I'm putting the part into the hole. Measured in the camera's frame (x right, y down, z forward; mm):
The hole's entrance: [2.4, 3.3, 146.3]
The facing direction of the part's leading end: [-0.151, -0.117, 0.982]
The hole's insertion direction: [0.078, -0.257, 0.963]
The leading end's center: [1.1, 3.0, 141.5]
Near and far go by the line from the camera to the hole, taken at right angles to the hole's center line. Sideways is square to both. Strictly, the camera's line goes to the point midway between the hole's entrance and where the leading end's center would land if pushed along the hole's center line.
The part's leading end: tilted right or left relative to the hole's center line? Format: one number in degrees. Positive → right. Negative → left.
-11.0
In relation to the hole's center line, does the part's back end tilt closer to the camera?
Yes
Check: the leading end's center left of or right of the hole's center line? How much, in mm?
1.3 mm left
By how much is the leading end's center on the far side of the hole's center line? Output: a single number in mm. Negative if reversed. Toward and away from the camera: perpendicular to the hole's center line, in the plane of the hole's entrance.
-1.3
